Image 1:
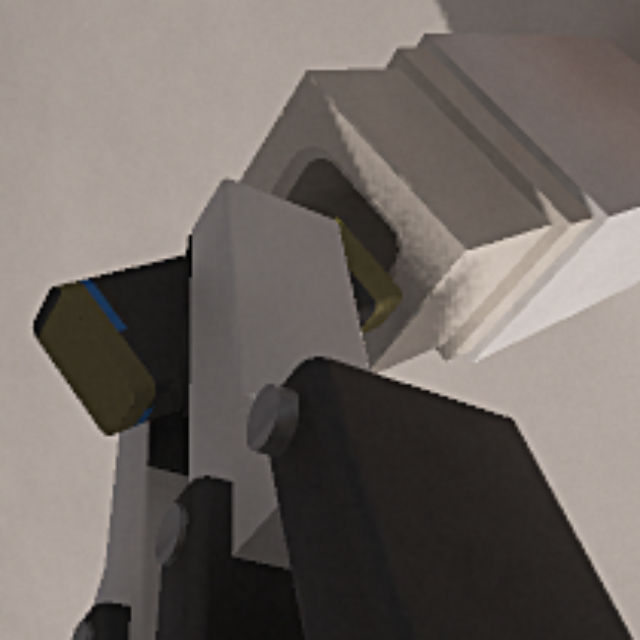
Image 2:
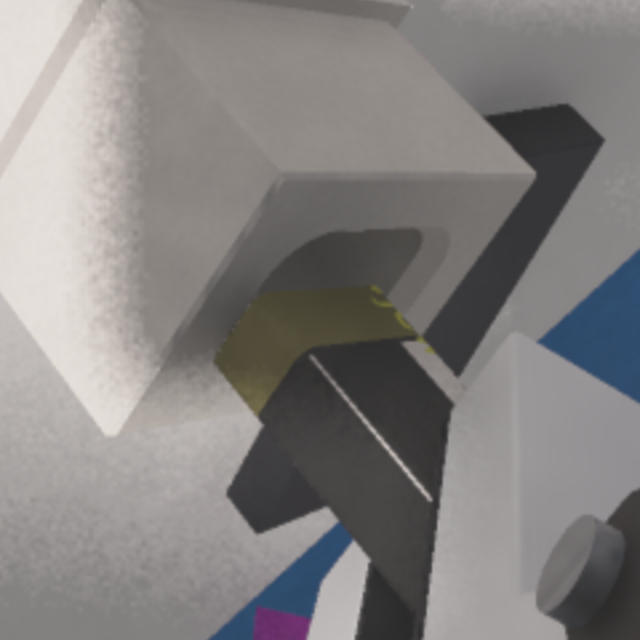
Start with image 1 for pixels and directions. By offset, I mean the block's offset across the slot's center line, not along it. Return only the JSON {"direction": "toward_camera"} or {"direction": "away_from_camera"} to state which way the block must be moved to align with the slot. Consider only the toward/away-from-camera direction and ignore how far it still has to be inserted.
{"direction": "away_from_camera"}
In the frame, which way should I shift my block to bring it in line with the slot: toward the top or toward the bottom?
top
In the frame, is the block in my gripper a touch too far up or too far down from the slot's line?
down
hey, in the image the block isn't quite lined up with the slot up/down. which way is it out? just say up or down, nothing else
down
